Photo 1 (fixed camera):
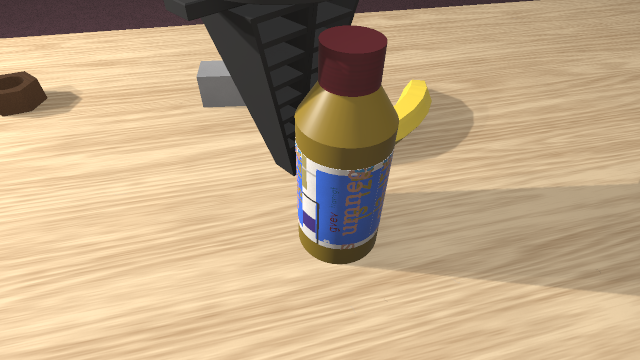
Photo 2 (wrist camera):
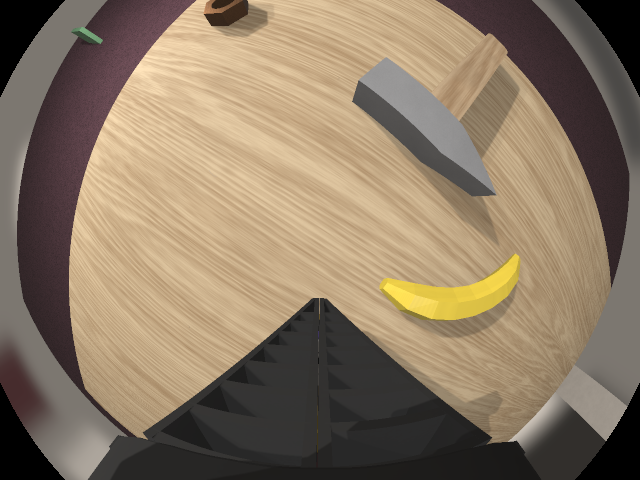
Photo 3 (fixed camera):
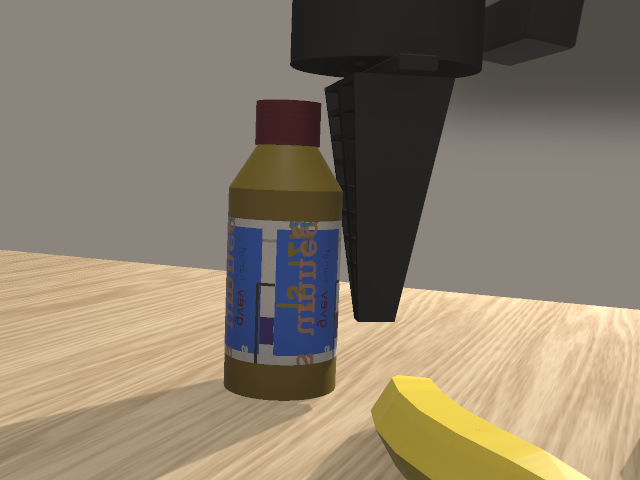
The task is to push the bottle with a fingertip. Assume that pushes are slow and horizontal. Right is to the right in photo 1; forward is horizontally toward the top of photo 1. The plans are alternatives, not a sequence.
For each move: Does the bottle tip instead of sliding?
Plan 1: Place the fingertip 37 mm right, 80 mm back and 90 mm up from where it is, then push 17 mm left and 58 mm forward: Yes
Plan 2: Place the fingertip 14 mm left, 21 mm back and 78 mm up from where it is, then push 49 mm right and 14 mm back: Yes
